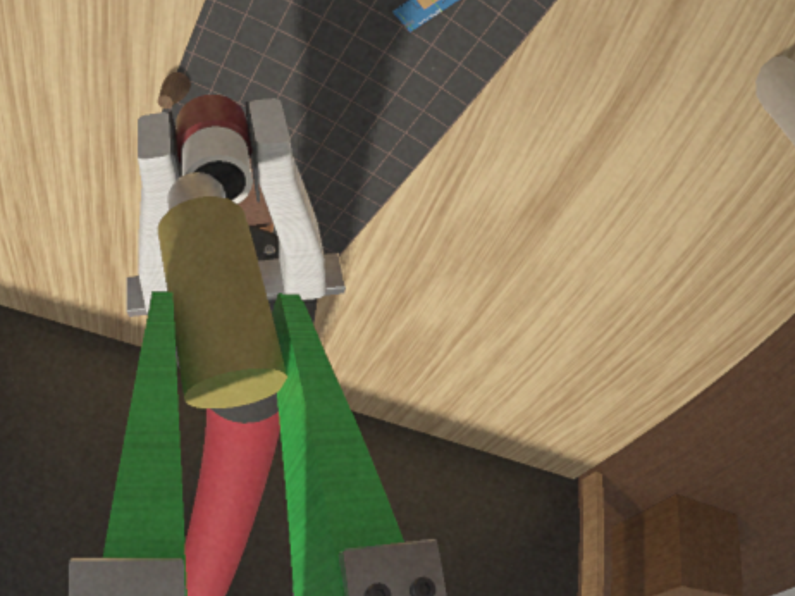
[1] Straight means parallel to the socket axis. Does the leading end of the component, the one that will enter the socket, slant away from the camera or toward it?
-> toward
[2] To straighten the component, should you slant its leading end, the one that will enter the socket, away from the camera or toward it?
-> away
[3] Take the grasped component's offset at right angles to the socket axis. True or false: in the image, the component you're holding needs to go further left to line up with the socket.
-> False
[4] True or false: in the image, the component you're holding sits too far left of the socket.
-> True
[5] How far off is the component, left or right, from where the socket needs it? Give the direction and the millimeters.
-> 6.6 mm left
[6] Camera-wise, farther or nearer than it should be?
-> Nearer
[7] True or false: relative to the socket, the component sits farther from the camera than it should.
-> False
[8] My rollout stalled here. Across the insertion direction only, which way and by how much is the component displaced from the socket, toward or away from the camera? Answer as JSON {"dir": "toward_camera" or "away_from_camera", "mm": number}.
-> {"dir": "toward_camera", "mm": 1.6}
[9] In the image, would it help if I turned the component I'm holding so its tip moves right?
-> Yes
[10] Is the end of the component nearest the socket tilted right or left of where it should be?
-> left
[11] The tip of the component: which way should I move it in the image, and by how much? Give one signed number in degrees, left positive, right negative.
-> -6.6°
